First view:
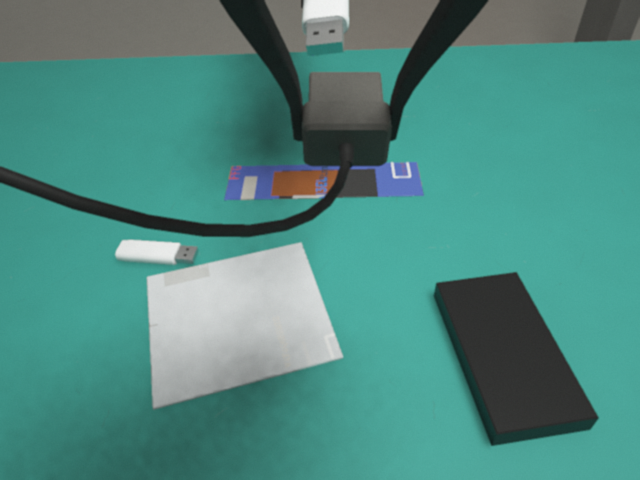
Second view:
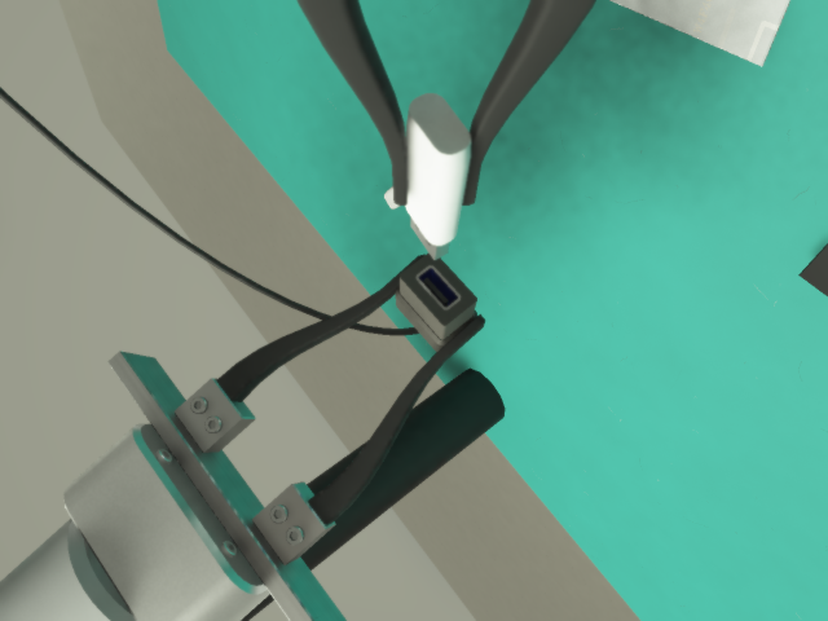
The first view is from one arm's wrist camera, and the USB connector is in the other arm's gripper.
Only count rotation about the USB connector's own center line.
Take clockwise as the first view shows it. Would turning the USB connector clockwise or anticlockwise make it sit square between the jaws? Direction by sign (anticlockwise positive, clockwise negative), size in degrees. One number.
+32
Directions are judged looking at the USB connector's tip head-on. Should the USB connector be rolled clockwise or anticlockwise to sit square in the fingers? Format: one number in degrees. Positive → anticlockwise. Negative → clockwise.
+32
